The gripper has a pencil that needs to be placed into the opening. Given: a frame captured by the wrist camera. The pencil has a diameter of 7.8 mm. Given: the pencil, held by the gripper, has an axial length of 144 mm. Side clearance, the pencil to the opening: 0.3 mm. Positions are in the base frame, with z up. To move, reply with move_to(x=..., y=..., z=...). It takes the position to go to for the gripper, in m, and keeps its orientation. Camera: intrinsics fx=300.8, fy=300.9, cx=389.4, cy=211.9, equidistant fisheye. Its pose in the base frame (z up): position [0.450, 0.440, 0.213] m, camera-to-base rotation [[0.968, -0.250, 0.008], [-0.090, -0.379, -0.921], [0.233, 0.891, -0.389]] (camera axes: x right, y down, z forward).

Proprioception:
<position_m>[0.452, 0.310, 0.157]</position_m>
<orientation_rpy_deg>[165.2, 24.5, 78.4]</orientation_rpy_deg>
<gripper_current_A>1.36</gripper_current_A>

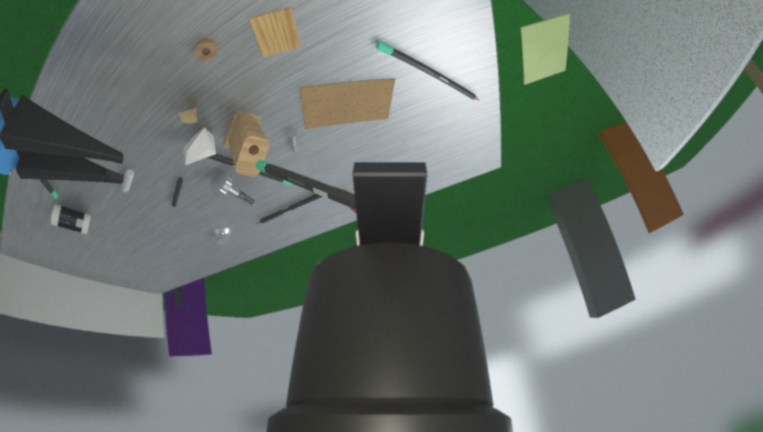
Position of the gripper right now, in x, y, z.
[0.452, 0.310, 0.157]

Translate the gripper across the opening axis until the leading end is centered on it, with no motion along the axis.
move_to(x=0.453, y=0.313, z=0.155)
